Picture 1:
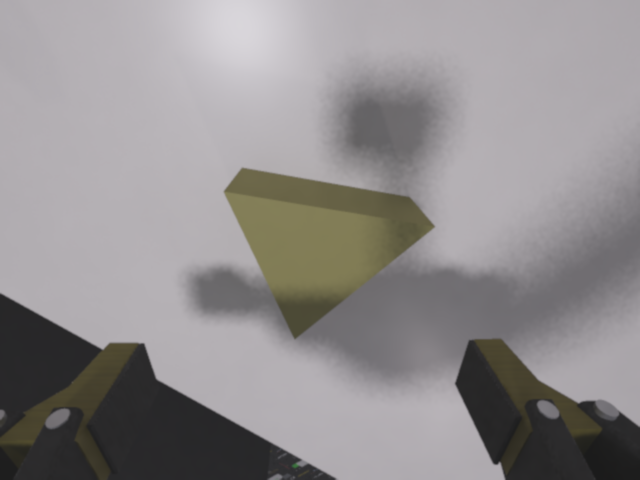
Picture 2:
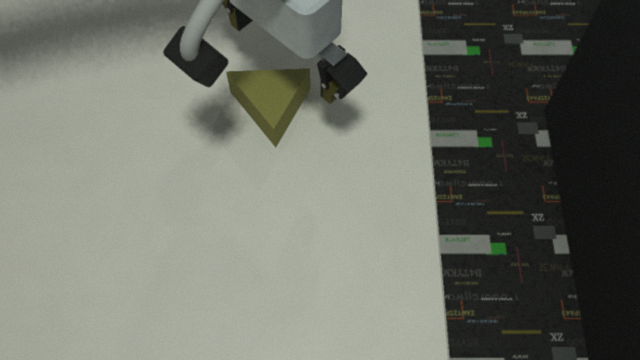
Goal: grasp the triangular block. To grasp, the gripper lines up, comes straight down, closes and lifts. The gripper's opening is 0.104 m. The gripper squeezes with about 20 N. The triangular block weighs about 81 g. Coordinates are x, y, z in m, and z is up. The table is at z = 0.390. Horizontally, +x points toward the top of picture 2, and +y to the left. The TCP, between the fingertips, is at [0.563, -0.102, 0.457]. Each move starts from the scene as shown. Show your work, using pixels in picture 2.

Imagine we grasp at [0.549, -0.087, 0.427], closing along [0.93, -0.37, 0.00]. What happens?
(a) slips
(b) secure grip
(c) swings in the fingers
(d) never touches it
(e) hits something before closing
Open fingertips: [249, 132] and [293, 47]
Their height above the table: 0.037 m
Way in: clear.
Between the pads: nothing. They close 0.003 m short of it.
Answer: d

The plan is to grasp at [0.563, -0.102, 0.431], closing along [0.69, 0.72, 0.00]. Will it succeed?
Open fingertips: [250, 42] and [328, 105]
Their height above the table: 0.041 m
Way in: clear.
Between the pads: nothing. They close 0.007 m short of it.
Answer: No.
